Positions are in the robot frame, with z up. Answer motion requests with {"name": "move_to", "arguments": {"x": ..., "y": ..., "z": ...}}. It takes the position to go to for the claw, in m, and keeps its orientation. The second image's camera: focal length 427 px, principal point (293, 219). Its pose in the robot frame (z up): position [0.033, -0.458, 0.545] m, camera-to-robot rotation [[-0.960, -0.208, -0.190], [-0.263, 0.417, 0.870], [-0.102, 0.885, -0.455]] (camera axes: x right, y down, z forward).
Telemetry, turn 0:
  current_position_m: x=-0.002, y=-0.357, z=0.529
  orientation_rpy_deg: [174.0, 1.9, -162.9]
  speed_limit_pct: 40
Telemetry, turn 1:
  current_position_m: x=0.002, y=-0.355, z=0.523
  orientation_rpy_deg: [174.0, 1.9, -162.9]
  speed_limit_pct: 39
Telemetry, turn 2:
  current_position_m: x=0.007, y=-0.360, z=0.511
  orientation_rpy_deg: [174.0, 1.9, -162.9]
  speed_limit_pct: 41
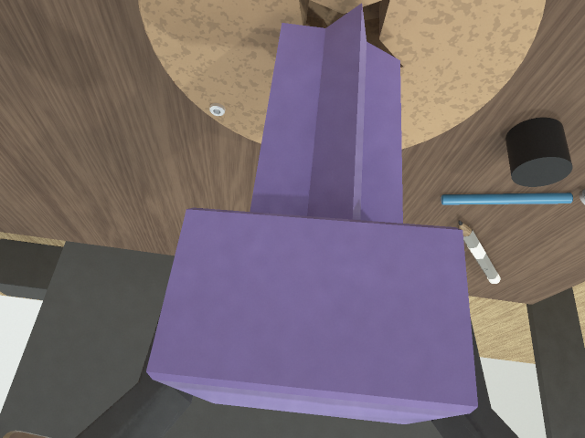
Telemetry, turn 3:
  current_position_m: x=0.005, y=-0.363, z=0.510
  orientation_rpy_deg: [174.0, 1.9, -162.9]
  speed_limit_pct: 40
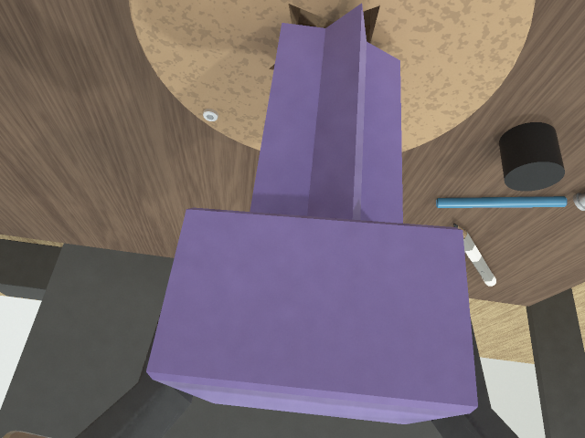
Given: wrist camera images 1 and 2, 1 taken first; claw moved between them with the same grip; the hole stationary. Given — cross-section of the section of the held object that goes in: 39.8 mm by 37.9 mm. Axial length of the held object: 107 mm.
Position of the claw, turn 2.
x=0.007, y=-0.360, z=0.511
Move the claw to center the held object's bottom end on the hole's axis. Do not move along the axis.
{"name": "move_to", "arguments": {"x": 0.005, "y": -0.358, "z": 0.510}}
